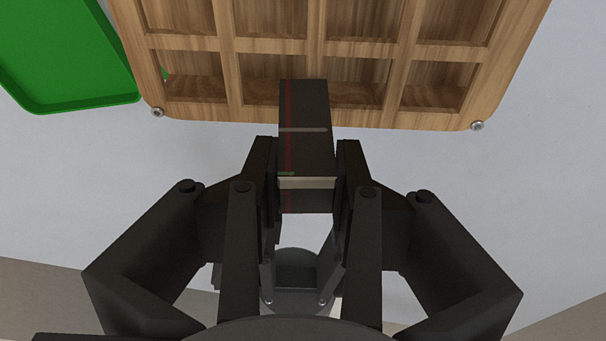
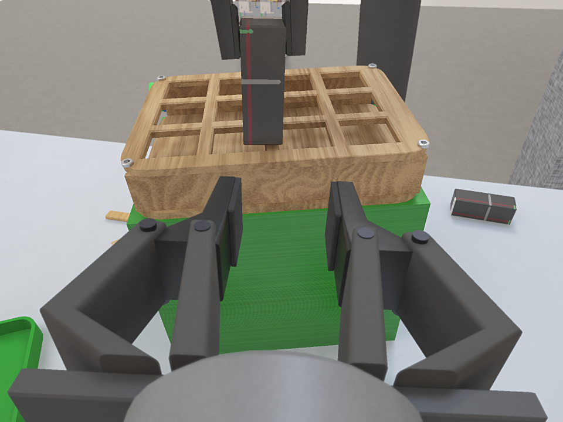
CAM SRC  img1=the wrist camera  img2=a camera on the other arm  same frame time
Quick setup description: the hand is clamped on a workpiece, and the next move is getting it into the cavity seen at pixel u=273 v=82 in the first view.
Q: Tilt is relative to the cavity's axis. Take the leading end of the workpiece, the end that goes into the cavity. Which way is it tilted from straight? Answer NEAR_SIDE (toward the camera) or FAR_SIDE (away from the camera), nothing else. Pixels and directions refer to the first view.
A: FAR_SIDE
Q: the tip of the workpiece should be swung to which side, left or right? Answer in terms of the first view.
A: right
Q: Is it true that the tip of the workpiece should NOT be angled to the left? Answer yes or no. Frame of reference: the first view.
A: yes
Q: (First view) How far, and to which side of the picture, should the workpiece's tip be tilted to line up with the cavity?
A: 3.3° to the right
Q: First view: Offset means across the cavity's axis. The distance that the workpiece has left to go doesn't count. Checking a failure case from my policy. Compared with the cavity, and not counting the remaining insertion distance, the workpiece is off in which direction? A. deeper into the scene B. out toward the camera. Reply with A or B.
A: A
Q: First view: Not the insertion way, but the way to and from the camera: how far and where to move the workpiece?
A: 4 mm closer to the camera
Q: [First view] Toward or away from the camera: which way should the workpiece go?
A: Toward the camera
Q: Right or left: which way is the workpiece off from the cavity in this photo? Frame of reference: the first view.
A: It's off to the right.
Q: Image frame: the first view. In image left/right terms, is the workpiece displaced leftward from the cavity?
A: No
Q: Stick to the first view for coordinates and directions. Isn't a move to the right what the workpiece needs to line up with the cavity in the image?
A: No
